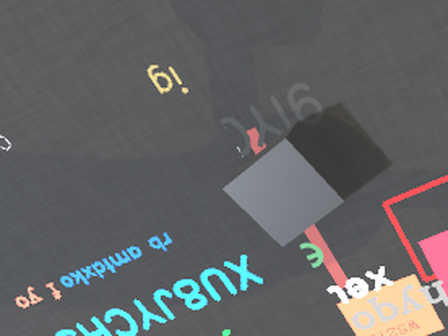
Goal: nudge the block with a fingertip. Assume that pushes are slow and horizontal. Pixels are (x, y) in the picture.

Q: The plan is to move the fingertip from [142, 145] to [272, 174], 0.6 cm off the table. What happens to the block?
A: It slides, and turns counterclockwise by about 10° (seen from above).
